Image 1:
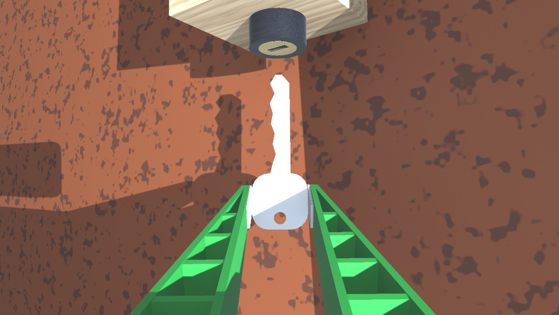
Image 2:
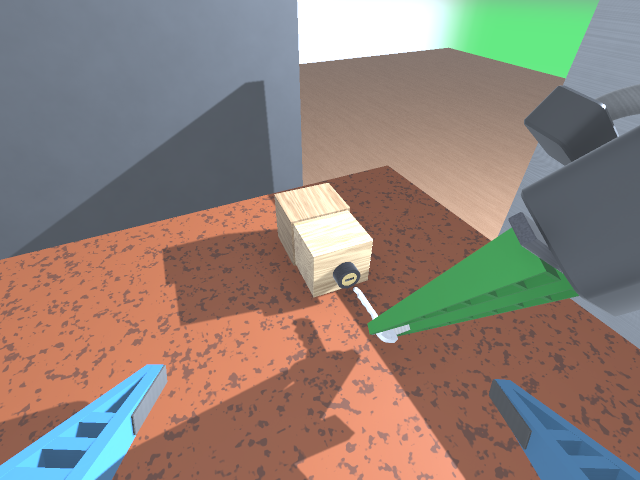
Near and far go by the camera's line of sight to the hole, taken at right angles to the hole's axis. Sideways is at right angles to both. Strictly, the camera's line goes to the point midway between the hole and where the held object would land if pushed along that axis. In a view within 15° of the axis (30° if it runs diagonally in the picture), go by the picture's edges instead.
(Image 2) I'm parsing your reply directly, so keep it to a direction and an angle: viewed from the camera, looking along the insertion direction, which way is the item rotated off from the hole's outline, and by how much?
clockwise 36°
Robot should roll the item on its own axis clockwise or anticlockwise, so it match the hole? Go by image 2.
anticlockwise
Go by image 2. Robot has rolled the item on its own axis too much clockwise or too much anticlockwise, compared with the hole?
clockwise
